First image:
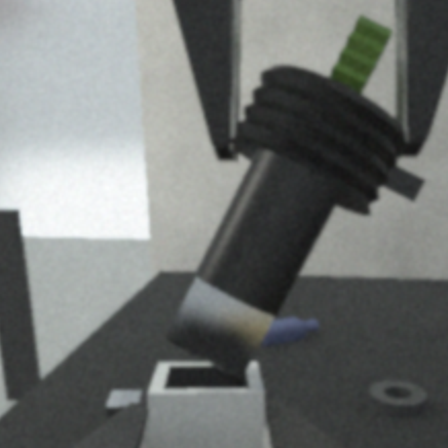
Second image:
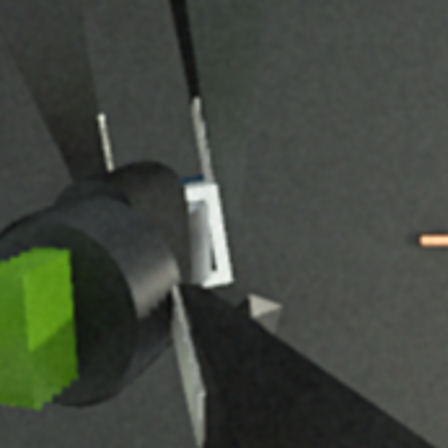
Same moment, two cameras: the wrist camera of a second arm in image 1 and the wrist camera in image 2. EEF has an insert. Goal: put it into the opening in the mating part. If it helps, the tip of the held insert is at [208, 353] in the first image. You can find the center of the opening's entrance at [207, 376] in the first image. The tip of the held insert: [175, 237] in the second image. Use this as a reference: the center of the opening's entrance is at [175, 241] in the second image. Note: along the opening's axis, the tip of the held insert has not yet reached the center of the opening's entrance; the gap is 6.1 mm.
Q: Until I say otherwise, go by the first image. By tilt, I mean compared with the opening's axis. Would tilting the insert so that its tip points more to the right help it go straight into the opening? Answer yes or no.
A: yes
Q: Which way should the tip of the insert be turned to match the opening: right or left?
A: Right
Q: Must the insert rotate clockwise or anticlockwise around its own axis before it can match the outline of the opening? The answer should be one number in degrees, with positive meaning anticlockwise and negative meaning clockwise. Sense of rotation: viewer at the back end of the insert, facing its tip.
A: 8
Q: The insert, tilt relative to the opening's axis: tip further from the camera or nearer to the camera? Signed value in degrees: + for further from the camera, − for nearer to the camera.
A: -1
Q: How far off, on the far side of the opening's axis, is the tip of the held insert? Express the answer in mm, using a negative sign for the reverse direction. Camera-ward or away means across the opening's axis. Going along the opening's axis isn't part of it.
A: -2.0
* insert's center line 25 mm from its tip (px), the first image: [258, 256]
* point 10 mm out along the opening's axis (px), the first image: [206, 334]
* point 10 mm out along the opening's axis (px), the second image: [180, 247]
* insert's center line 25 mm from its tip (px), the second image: [135, 262]
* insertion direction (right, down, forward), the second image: [-0.03, -0.08, 1.00]
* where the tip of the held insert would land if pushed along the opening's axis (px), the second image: [172, 234]
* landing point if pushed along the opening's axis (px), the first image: [208, 378]
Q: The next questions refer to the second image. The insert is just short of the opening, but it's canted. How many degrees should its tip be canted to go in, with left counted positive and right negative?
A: +27°
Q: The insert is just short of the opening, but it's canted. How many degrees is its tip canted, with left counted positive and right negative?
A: -27°
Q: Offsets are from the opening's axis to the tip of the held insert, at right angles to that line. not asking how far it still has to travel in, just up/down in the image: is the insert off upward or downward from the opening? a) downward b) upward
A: b
